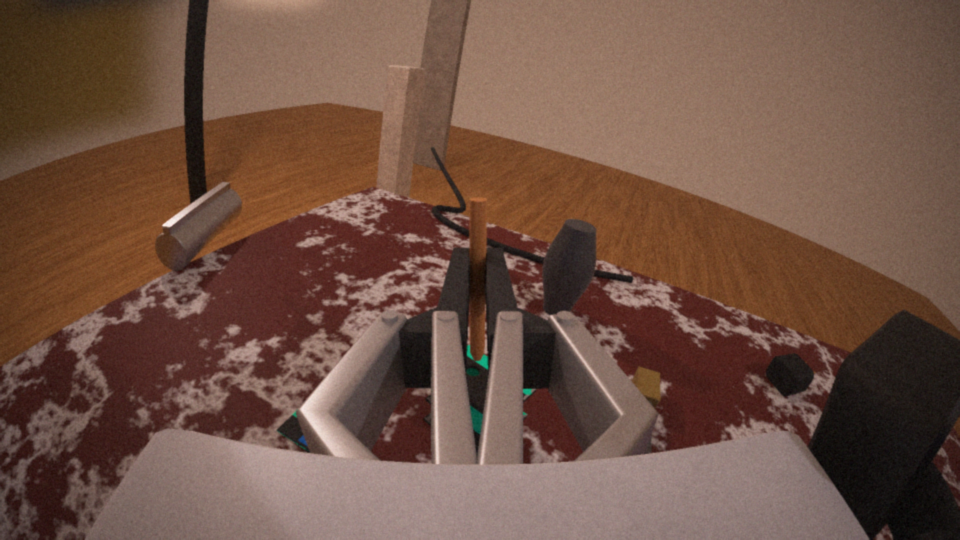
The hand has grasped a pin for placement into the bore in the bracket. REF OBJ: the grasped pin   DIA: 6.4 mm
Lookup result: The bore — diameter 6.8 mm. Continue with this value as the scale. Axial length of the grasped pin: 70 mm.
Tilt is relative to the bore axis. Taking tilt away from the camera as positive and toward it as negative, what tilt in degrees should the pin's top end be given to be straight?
-4°
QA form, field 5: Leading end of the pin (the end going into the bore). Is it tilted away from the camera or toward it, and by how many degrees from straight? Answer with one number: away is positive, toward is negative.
-4°
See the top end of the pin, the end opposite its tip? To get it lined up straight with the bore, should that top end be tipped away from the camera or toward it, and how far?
Toward the camera, 4 degrees.
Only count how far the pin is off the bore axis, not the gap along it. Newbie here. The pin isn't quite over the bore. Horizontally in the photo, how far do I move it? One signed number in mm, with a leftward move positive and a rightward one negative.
+1 mm
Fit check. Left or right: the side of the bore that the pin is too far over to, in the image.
Right
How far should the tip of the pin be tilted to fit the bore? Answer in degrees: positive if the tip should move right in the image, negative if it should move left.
-9°
